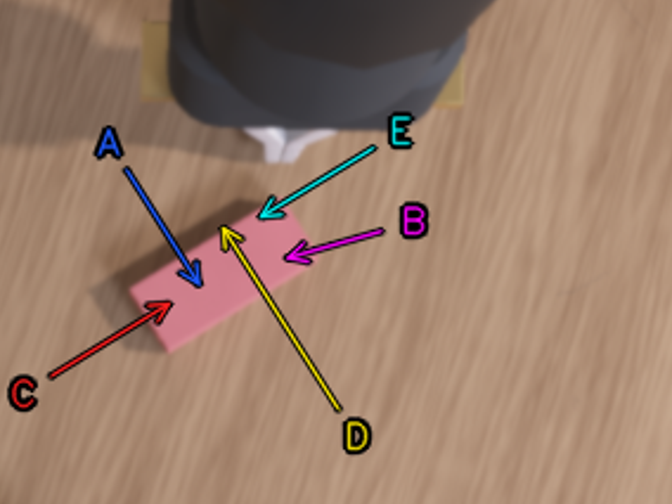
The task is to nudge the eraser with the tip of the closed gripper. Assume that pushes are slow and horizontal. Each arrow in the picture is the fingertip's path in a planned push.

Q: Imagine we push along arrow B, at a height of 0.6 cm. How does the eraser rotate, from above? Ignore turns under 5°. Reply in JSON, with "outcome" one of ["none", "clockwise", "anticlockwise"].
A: {"outcome": "none"}
